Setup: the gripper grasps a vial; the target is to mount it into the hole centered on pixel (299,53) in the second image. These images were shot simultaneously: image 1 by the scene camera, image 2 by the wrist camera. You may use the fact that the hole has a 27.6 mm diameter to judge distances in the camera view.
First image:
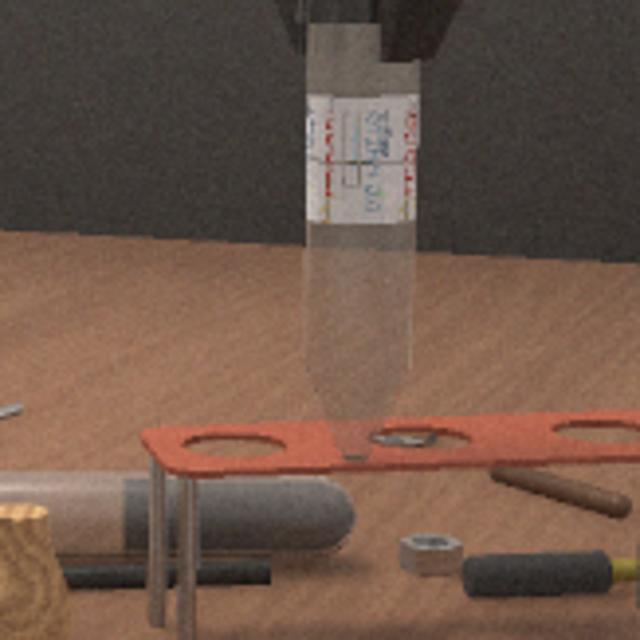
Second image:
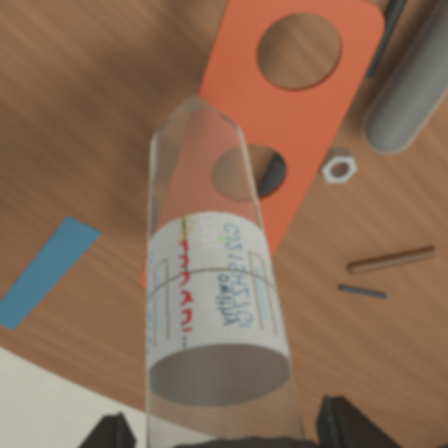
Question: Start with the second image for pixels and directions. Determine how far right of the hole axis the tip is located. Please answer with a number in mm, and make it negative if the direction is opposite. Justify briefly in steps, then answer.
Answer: Tip at (194, 104), hole at (299, 53)
Gap along the axis ≈ 1.9 mm
Pushed straight in, it lands at (194, 101)
Its miss has a component of 114.2 px left
Scale that way ≈ 3.19 px/mm
Offset = 114.2 / 3.19 = 35.8 mm
=> -35.8
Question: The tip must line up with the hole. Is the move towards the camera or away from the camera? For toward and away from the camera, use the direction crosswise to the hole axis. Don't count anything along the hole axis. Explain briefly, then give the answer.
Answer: The second image: tip at (194, 104), hole at (299, 53)
The first image: tip at (355, 458), hole at (234, 444)
Let g be the gap along the axis, d the offset away from the second image's camera, and s the offset to the right in the second image
s ≈ -35.8 mm
In the second image it looks 0.3 mm out along the axis: 0.49 g + 0.85 d + 0.2 s = 0.3
In the first image it looks -3.0 mm out along the axis: 0.97 g + 0.16 d + 0.17 s = -3.0
Solving: g = 1.9 mm, d = 7.7 mm
=> towards
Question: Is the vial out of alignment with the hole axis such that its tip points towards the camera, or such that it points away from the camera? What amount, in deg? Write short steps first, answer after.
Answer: If it were straight, the vial would be seen about 32° from end-on
It's seen about 32° from end-on
Its back end leans 32 - 32 = 0°
=> 0°
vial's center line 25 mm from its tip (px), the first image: (357, 362)
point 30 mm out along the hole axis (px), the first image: (235, 334)
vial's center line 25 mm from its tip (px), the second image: (198, 152)
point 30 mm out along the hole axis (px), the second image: (323, 104)
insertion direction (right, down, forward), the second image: [-0.07, -0.52, 0.85]
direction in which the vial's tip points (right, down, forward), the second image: [-0.08, -0.53, 0.84]
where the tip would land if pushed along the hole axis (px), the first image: (354, 465)
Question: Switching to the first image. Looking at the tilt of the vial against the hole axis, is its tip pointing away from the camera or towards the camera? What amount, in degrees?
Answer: 1° towards
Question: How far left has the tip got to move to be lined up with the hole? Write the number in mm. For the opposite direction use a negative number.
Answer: 30.8
